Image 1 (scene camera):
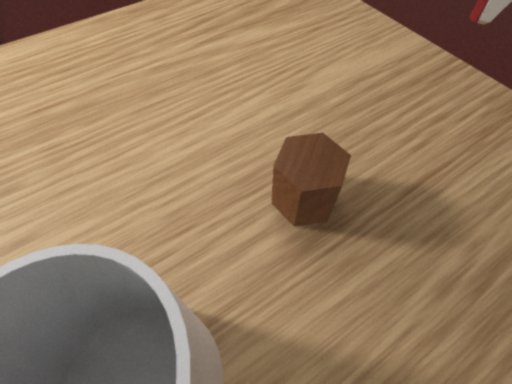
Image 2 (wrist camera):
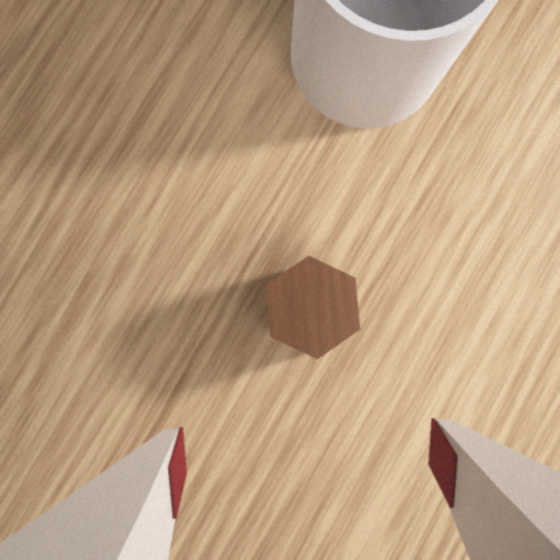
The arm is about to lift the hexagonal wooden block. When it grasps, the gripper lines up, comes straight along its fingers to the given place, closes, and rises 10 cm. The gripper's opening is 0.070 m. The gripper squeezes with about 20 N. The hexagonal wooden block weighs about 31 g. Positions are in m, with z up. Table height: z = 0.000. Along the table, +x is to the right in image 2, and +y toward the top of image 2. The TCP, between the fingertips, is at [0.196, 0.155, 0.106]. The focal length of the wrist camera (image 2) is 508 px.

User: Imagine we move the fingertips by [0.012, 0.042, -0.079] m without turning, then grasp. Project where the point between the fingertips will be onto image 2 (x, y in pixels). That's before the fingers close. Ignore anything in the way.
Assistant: [319, 307]

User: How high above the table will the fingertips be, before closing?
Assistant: 0.027 m

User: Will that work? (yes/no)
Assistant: yes
